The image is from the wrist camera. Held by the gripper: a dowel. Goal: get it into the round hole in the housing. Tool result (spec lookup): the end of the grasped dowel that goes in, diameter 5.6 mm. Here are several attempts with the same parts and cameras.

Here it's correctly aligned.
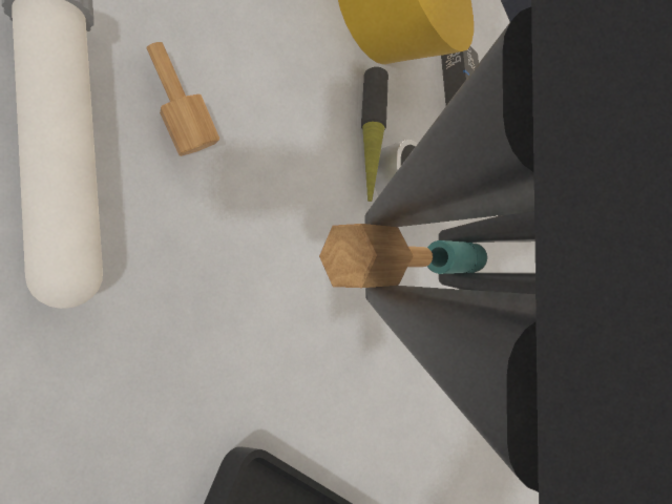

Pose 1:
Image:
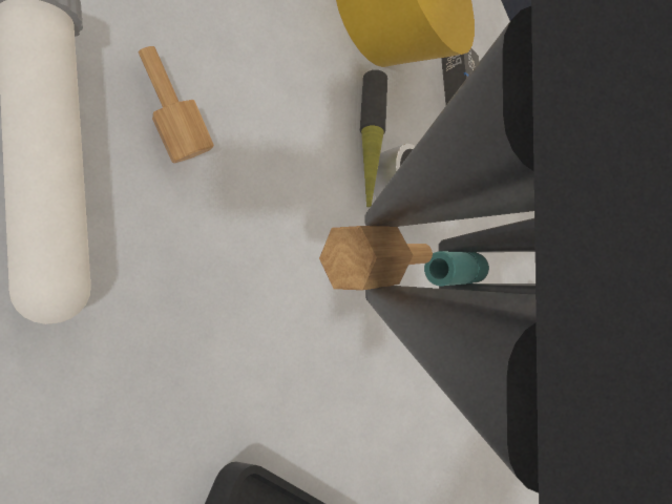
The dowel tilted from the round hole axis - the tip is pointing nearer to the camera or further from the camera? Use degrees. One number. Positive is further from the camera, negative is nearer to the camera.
-0.1
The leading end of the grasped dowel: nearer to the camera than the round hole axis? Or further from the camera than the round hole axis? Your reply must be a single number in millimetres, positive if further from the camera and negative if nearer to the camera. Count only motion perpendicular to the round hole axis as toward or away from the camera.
+2
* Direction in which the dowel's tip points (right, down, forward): [0.63, -0.03, 0.78]

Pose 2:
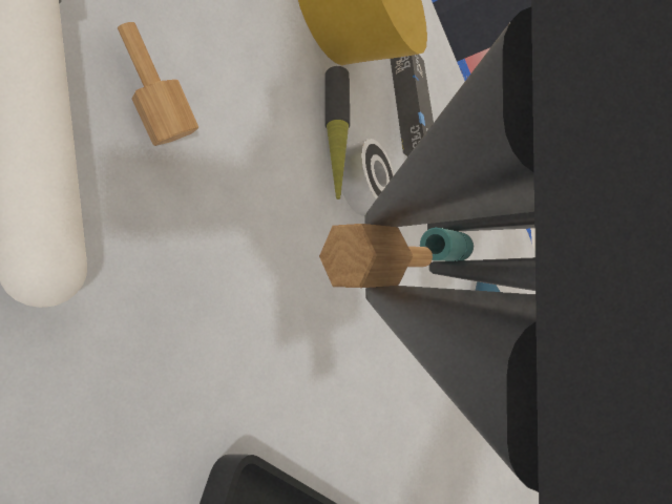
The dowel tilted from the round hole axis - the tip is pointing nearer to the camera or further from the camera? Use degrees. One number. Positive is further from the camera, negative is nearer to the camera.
-8.3
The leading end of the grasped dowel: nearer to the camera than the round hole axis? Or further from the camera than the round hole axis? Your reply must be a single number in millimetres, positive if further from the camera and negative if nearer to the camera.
0
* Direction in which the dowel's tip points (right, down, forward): [0.62, 0.01, 0.78]

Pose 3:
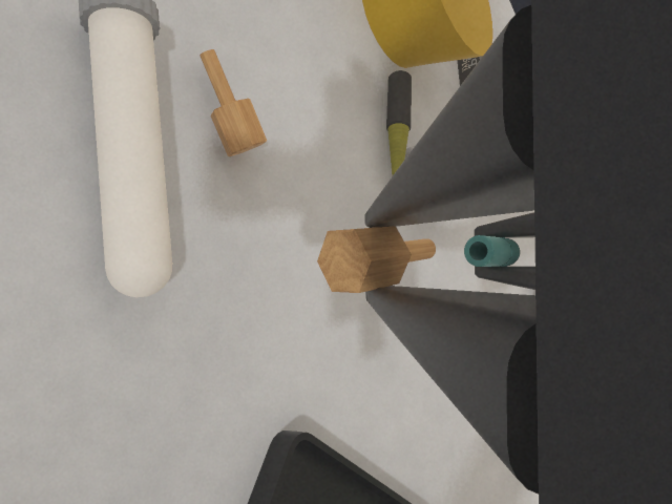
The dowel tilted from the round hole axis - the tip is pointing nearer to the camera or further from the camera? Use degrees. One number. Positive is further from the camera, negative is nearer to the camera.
-3.6
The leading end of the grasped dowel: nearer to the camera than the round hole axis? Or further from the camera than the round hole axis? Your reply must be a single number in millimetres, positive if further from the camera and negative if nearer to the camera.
+4
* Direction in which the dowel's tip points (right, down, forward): [0.67, -0.08, 0.73]

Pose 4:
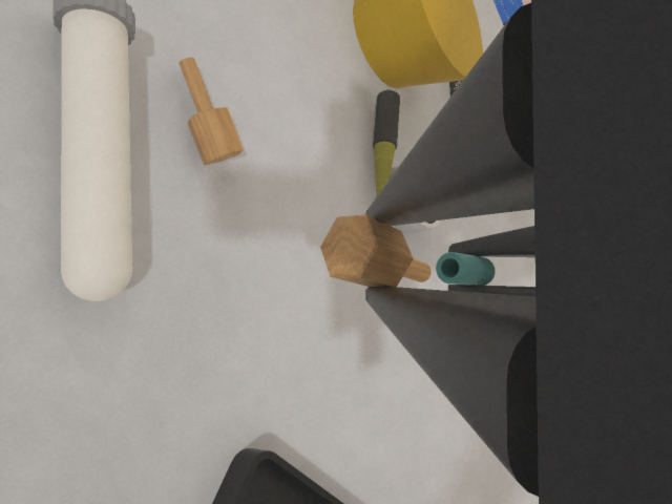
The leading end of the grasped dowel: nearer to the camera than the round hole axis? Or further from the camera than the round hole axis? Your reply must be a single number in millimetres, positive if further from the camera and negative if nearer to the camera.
0
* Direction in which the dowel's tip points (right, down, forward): [0.61, 0.20, 0.77]

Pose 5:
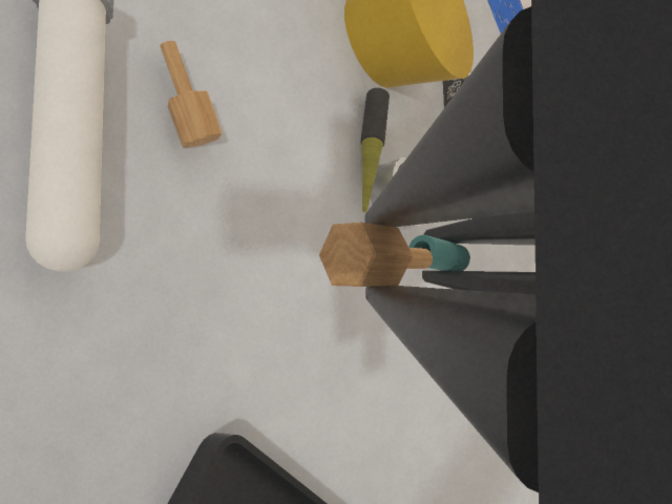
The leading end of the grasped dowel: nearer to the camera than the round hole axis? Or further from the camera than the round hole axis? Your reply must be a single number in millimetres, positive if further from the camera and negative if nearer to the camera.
-8
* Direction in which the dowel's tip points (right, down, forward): [0.63, 0.04, 0.78]

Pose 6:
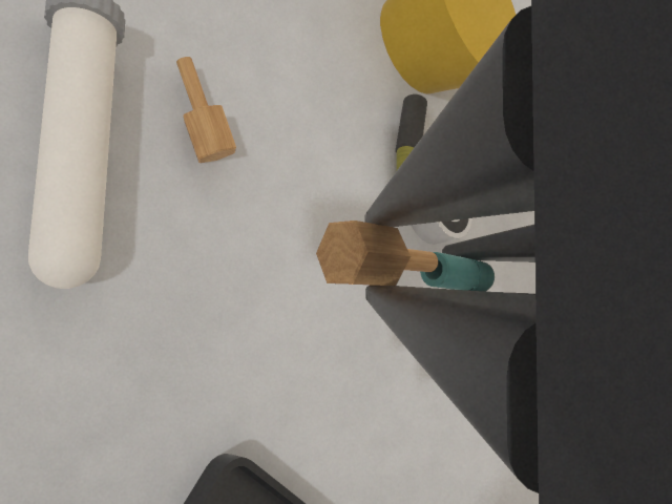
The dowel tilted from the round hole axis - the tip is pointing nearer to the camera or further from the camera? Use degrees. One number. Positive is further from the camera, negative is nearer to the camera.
+2.6
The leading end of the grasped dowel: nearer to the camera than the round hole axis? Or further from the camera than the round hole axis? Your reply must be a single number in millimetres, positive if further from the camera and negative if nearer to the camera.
-1
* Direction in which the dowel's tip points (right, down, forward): [0.70, 0.07, 0.71]

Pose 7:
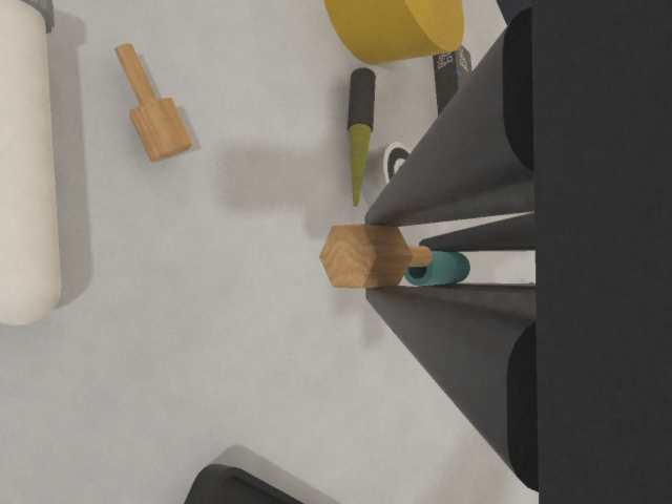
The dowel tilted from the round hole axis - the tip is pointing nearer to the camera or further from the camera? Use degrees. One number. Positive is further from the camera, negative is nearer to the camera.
0.0
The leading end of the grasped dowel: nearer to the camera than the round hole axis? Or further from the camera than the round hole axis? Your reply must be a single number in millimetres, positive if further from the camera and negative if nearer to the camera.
-2
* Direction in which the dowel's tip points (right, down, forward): [0.62, 0.01, 0.78]
